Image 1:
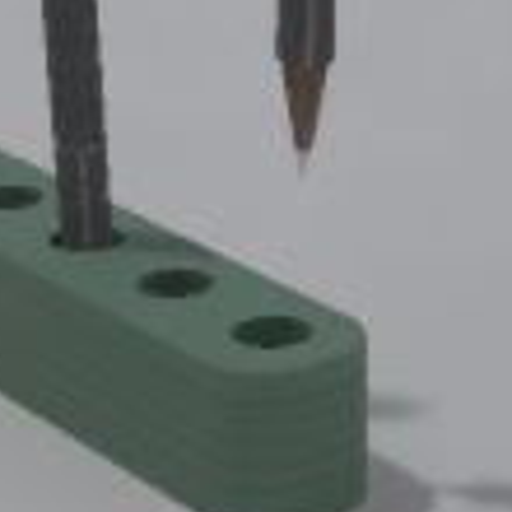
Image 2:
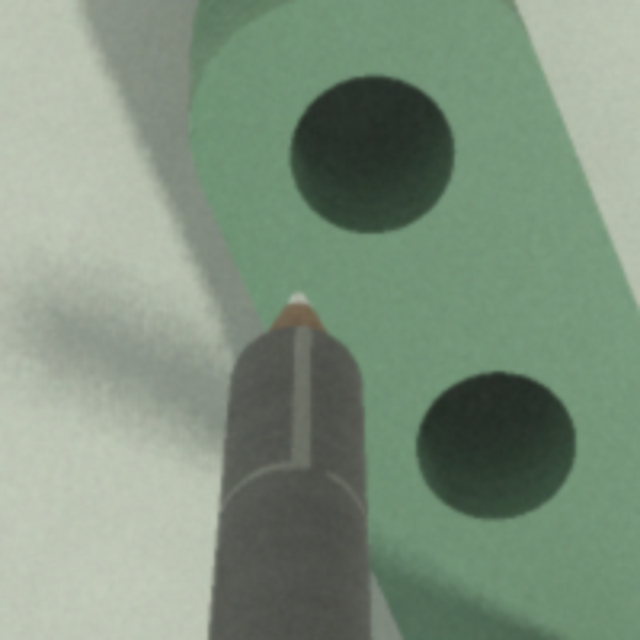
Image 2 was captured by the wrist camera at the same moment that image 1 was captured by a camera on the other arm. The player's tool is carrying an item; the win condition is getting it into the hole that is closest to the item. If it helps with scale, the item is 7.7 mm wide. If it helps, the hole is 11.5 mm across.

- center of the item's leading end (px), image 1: (302, 177)
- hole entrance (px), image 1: (272, 331)
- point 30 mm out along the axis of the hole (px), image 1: (264, 125)
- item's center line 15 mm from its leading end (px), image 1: (304, 72)
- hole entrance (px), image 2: (372, 155)
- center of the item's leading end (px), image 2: (298, 298)
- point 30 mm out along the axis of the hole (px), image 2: (398, 298)
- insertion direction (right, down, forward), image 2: [0.03, -0.33, 0.94]
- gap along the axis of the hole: 0.021 m
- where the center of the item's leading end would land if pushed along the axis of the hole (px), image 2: (289, 197)
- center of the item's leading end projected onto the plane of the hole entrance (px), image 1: (306, 319)
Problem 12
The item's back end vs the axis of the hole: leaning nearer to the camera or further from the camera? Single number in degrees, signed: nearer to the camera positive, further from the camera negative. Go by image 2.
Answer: 1
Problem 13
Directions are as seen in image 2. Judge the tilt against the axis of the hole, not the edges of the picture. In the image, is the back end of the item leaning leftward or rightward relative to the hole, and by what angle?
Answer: Leftward, 2°
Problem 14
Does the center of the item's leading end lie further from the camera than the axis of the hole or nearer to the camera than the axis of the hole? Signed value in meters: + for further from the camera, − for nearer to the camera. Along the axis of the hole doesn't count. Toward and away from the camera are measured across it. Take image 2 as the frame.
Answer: 0.002
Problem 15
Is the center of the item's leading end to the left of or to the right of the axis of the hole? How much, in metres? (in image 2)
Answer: 0.006 m left
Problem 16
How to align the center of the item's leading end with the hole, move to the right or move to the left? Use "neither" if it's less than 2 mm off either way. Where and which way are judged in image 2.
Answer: right
